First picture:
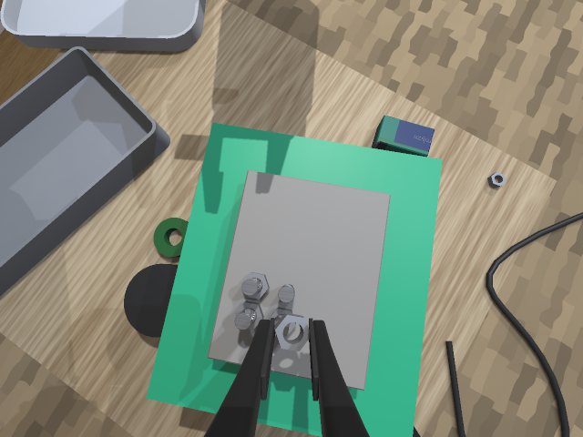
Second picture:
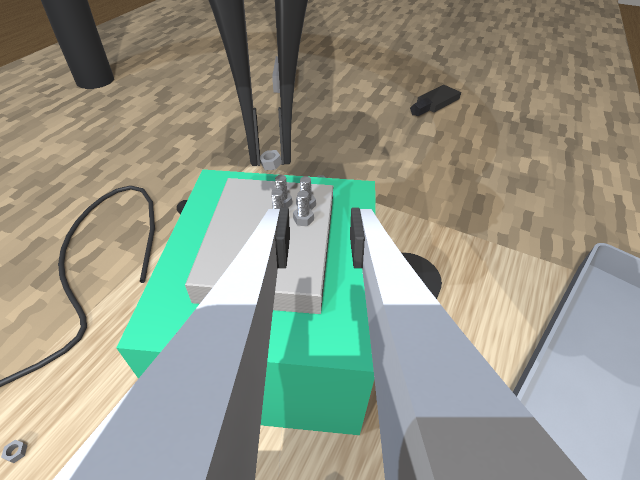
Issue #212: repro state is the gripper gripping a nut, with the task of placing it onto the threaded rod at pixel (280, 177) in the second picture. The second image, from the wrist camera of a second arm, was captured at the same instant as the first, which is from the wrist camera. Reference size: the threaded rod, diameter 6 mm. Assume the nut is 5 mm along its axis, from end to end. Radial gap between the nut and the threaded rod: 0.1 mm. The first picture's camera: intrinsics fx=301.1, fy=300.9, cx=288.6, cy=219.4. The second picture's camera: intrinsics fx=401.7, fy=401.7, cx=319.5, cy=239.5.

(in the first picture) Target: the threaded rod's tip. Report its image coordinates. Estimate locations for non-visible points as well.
(280, 328)
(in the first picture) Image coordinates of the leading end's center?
(290, 329)
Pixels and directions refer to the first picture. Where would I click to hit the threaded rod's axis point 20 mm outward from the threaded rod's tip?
(275, 342)
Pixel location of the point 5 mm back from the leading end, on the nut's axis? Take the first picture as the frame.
(293, 333)
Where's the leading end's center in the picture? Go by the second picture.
(272, 164)
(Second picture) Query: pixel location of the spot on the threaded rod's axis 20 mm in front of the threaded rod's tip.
(278, 145)
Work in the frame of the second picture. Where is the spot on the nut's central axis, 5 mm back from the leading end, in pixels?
(269, 156)
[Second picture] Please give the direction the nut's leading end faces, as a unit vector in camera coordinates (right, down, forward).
[0.17, 0.67, 0.72]
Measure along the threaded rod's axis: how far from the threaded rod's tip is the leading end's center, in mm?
9.9 mm
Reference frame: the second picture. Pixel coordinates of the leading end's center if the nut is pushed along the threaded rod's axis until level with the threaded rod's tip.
(273, 180)
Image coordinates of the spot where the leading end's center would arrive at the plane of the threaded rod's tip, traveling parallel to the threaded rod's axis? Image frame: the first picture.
(291, 324)
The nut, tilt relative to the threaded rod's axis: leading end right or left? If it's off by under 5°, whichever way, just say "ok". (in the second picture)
right
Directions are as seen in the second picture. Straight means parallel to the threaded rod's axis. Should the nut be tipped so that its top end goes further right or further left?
right
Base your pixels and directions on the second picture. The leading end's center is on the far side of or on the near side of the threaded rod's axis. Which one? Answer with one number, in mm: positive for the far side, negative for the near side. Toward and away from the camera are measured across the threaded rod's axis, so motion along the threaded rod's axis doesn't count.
-1.5
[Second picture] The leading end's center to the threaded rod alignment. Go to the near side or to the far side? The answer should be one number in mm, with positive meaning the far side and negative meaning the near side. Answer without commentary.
1.5
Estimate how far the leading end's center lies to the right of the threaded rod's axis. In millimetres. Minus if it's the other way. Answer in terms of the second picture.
-3.9
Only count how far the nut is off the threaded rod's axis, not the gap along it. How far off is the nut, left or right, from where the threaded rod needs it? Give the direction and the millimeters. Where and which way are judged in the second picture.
3.9 mm left
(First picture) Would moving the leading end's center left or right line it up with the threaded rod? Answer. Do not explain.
left
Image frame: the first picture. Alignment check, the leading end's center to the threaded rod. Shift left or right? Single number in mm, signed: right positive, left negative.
-3.8
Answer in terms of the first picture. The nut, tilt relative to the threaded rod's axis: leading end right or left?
left
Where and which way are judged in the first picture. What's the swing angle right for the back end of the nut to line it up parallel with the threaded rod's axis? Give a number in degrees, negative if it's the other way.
-11
